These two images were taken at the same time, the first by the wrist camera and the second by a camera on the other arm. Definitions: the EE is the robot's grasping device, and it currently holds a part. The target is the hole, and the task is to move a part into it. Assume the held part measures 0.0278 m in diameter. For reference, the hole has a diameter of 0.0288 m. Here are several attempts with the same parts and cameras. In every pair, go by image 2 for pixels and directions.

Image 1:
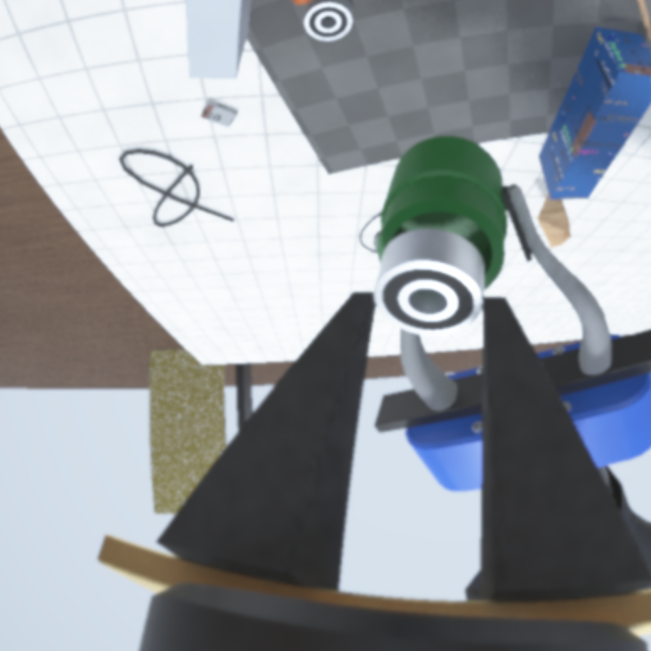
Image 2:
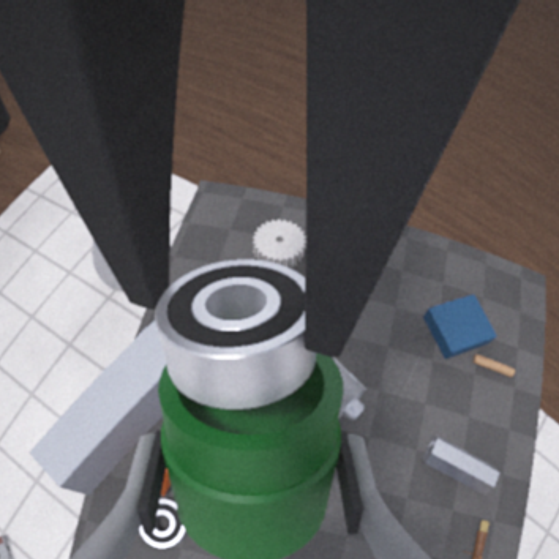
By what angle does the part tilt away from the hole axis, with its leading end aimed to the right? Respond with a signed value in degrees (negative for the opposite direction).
4
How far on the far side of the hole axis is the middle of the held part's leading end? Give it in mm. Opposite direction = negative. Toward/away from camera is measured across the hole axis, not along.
1
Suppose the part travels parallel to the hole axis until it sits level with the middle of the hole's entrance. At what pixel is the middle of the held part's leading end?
(241, 376)

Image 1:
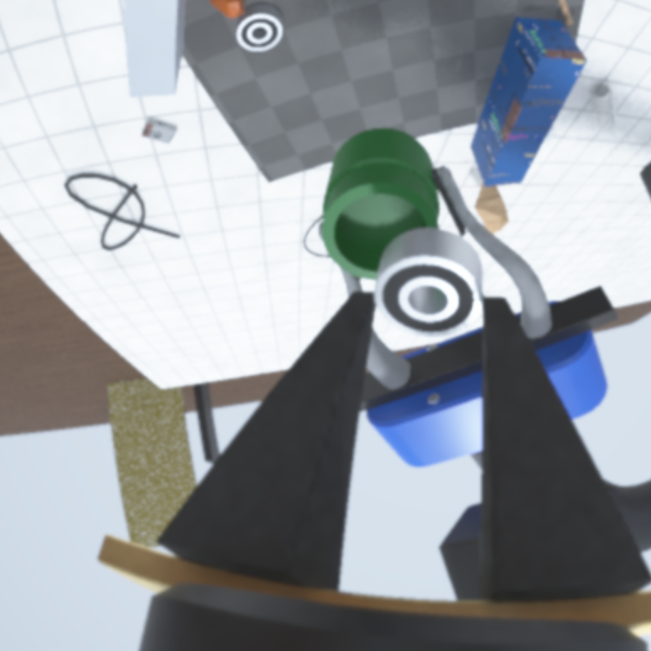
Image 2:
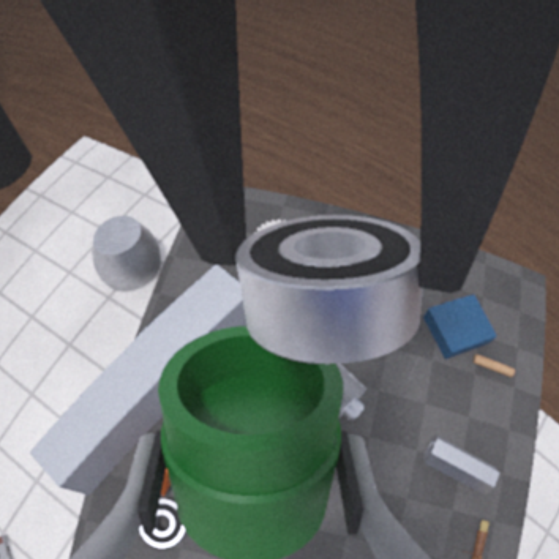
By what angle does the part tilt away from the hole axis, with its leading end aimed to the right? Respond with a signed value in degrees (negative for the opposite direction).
8
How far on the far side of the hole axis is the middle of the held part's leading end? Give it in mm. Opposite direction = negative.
-4
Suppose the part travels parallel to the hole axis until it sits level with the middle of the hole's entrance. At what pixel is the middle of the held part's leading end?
(320, 398)

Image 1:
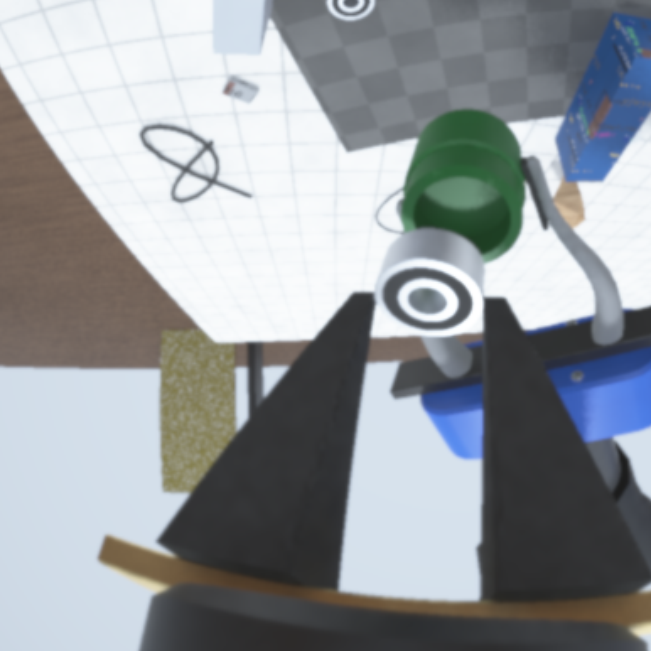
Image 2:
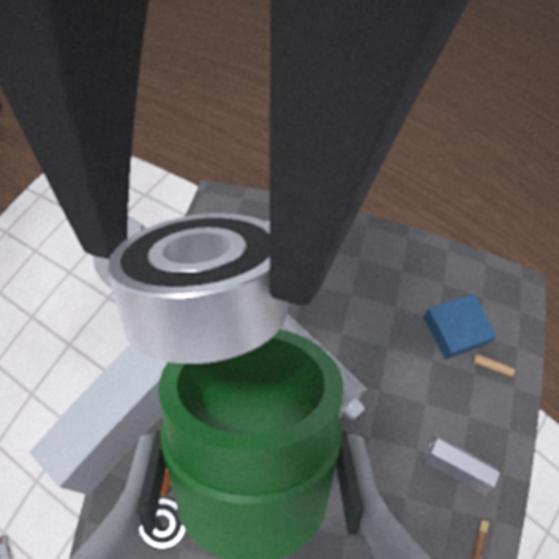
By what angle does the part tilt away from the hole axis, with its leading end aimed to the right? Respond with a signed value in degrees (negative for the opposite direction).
3
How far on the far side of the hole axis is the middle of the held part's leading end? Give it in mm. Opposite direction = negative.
-1
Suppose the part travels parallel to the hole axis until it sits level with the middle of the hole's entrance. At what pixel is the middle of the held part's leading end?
(210, 385)

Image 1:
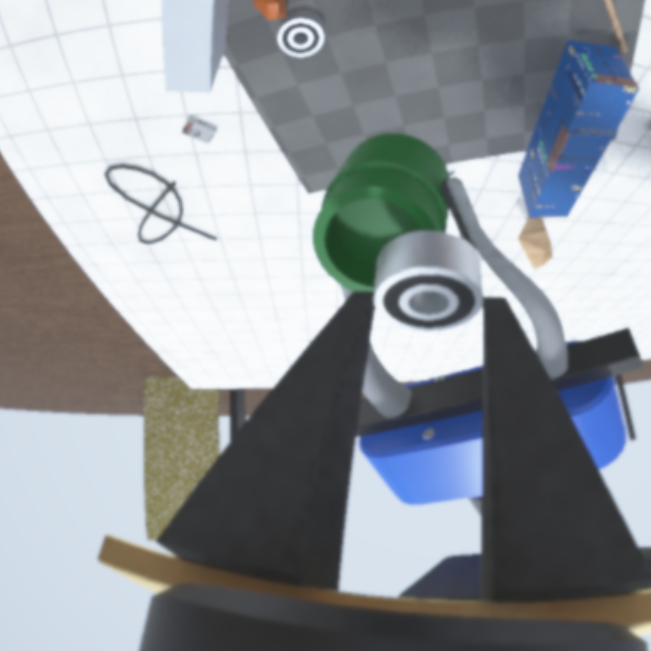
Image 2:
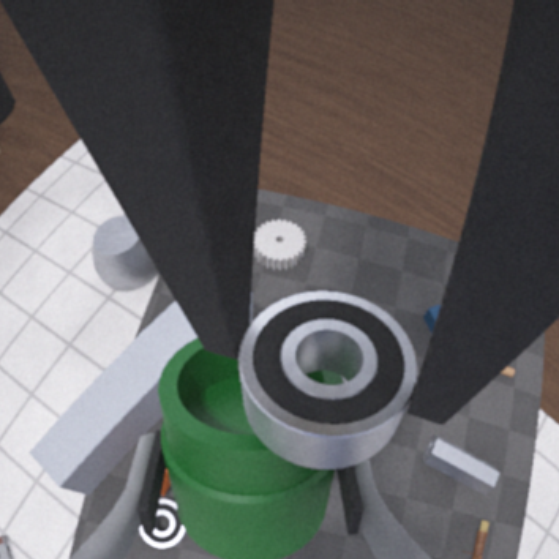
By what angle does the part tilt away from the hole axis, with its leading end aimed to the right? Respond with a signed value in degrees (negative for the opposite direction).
1
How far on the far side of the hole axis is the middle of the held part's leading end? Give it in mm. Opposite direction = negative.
-8
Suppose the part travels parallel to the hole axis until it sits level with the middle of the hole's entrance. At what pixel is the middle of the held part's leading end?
(320, 414)
